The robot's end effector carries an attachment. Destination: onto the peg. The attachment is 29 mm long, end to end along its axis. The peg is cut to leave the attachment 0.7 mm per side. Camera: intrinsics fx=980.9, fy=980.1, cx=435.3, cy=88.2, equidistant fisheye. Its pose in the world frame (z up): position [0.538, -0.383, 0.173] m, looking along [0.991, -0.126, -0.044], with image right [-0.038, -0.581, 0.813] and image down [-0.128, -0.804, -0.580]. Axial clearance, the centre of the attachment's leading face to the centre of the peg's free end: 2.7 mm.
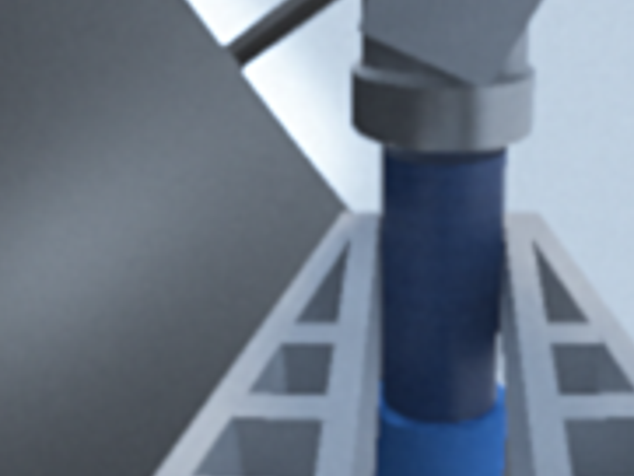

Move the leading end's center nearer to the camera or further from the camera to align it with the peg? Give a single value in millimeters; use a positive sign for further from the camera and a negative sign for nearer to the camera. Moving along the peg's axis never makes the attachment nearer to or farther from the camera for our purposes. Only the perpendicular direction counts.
-0.3
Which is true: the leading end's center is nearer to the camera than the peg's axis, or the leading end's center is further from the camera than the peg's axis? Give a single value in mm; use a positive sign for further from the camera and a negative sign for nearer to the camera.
0.3
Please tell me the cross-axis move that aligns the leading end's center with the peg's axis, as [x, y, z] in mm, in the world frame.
[-0.3, -0.2, 0.2]
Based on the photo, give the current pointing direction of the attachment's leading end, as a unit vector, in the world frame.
[0.11, -0.80, -0.59]
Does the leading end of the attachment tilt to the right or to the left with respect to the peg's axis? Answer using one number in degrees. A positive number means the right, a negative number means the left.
-0.3
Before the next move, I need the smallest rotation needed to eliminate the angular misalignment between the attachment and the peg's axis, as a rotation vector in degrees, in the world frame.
[0, 0, 0]
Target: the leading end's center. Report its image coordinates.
(442, 126)
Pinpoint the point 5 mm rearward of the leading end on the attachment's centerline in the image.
(442, 90)
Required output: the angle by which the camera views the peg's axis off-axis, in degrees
73.0°
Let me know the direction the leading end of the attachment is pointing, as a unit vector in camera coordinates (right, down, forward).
[-0.02, 0.97, 0.23]
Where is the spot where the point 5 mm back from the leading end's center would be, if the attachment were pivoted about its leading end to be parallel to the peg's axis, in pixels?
(442, 90)
